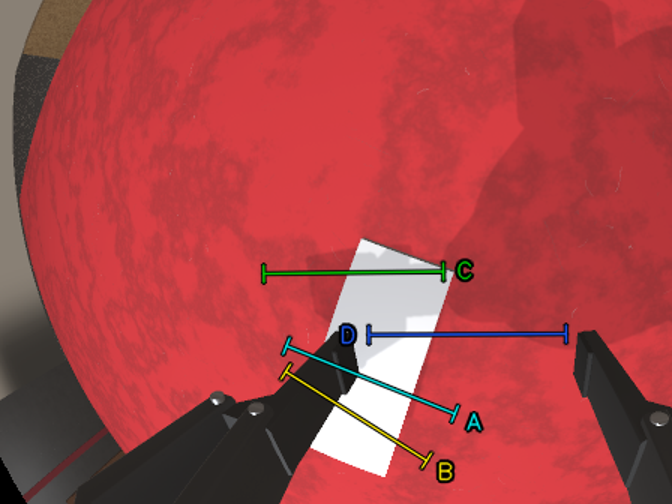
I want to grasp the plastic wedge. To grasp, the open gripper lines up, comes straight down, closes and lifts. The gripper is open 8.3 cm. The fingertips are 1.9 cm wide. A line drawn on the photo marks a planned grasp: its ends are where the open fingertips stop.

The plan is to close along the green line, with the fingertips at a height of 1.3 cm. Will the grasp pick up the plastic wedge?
No
